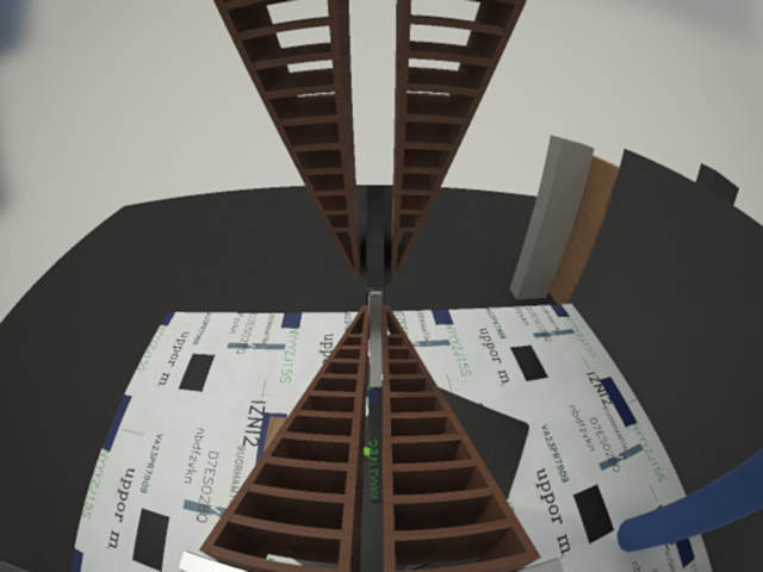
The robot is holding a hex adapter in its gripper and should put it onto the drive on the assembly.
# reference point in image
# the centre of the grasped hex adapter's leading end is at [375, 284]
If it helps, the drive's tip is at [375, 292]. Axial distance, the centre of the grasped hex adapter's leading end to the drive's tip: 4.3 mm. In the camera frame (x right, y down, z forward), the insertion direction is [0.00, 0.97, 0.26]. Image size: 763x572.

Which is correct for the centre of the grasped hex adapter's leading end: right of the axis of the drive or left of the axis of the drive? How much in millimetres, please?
Right, 0.1 mm
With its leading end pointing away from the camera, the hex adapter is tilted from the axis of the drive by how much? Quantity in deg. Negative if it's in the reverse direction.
0
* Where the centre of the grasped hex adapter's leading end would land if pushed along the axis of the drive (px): [375, 292]
